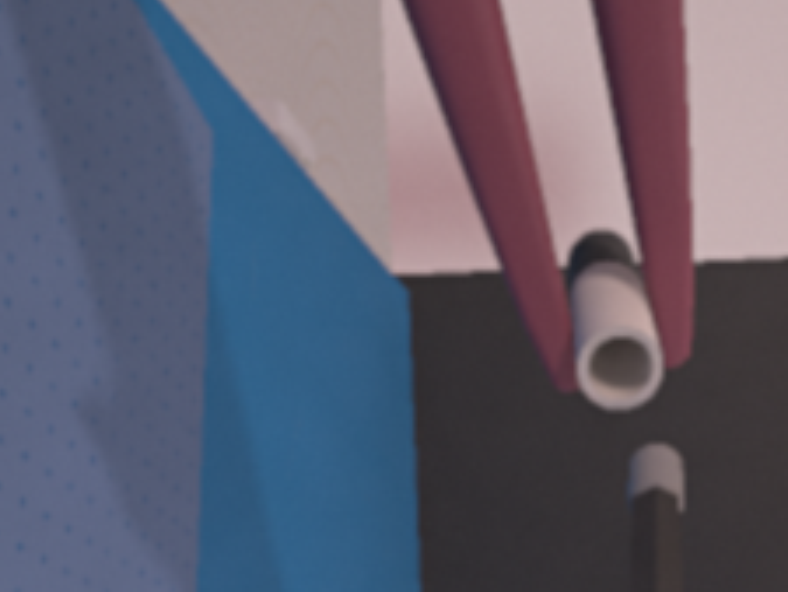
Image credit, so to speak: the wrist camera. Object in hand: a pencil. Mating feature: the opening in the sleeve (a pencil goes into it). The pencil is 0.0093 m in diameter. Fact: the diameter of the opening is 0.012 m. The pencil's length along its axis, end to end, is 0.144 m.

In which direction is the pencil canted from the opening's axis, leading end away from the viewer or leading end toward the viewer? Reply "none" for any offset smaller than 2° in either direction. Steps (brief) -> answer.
If it were straight, the pencil would be seen about 26° from end-on
It's seen about 30° from end-on
Its rear end leans 30 - 26 = 4° away from the viewer, so its leading end points toward the viewer
Answer: Toward
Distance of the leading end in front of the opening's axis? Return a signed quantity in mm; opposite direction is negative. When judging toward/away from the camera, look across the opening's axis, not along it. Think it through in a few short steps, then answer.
Leading end at x=655, y=464, opening at x=620, y=368
Gap along the axis ≈ 12.4 mm
Pushed straight in, it lands at x=649, y=436
Its miss has a component of 73.3 px away from the viewer
Scale that way ≈ 5.14 px/mm
Offset = 73.3 / 5.14 = 14.3 mm
Answer: -14.3
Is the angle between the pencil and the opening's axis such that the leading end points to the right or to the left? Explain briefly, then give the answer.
Leading end at x=655, y=464
30 mm back along its center line: x=656, y=559
If it were straight, that would be at x=673, y=545
The difference has a component of 19.7 px to the left
At about 6.26 px/mm, that's 19.7 / 6.26 = 3.1 mm
Its rear end leans asin(3.1 / 30) = 6° that way, so its leading end points to the right
Answer: Right
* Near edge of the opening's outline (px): x=613, y=336
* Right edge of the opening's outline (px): x=652, y=360
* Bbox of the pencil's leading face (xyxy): [635, 446, 675, 482]
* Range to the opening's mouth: 22.5 cm
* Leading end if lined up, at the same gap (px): x=625, y=394
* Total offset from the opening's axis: 14.5 mm
